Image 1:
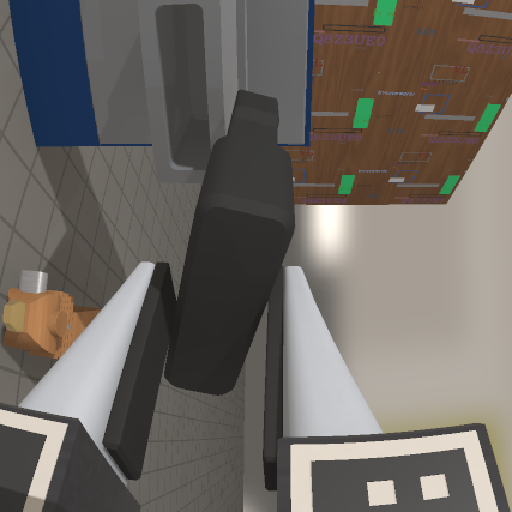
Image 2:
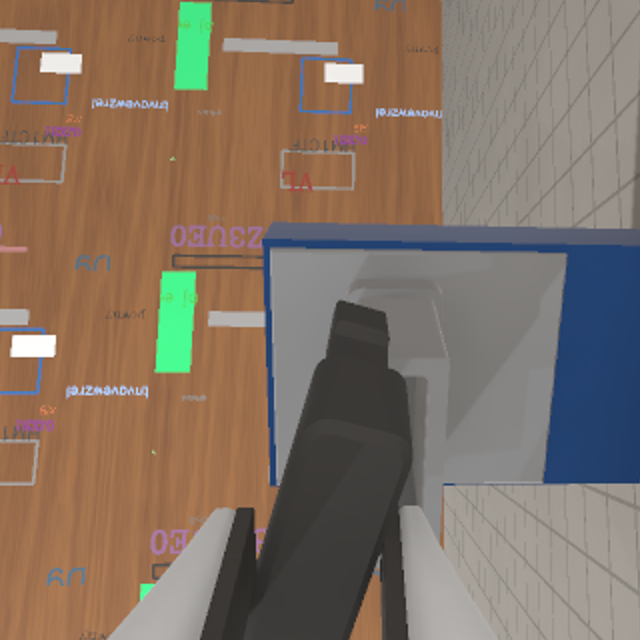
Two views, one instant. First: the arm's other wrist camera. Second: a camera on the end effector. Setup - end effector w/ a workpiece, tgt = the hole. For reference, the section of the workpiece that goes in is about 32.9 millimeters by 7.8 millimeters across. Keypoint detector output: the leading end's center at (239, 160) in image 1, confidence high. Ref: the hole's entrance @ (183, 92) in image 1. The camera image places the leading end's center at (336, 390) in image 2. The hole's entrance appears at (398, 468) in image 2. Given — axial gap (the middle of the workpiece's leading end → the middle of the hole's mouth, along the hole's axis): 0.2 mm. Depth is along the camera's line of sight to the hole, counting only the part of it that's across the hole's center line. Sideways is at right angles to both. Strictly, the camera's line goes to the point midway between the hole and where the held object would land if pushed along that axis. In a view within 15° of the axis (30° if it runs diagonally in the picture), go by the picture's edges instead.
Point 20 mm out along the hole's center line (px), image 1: (158, 137)
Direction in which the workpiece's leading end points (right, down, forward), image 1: [-0.03, -0.50, 0.87]
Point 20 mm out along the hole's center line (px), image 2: (404, 552)
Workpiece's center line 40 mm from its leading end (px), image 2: (314, 573)
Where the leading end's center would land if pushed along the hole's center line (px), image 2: (336, 389)
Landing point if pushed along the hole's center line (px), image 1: (239, 160)
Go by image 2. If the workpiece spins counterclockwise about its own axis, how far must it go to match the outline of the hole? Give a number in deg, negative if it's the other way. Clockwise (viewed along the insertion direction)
16
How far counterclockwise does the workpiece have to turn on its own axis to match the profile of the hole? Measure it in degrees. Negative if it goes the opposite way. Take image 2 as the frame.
16
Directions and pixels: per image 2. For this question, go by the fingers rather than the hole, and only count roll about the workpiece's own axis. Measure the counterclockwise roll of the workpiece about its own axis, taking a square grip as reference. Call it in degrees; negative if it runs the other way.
-16
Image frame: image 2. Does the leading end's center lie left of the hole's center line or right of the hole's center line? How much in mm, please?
Left, 10 mm
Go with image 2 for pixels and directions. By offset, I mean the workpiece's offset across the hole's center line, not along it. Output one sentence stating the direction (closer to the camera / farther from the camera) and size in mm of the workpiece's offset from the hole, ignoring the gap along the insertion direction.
The workpiece is 15 mm closer to the camera.
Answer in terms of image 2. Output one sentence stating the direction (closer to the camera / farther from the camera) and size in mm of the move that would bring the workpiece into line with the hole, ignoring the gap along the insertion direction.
Move it 15 mm farther from the camera.
